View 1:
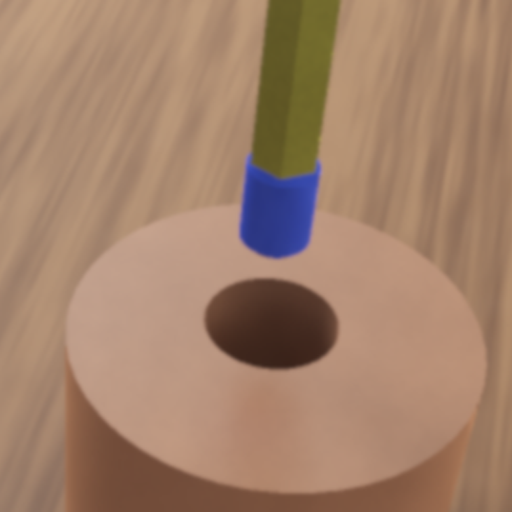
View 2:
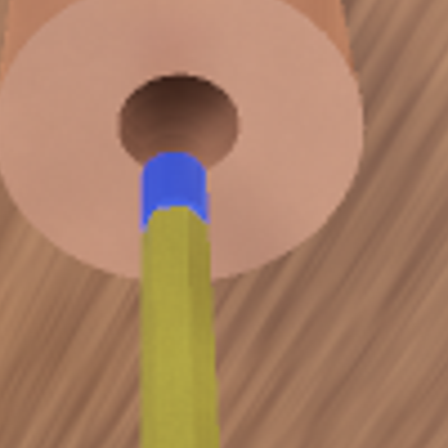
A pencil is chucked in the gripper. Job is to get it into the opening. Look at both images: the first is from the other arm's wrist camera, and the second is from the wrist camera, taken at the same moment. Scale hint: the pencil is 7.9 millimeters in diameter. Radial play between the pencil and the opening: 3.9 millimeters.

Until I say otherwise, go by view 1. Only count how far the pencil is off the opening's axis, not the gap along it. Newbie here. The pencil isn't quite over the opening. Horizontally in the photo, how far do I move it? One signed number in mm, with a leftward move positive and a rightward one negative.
-1 mm
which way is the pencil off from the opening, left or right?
left
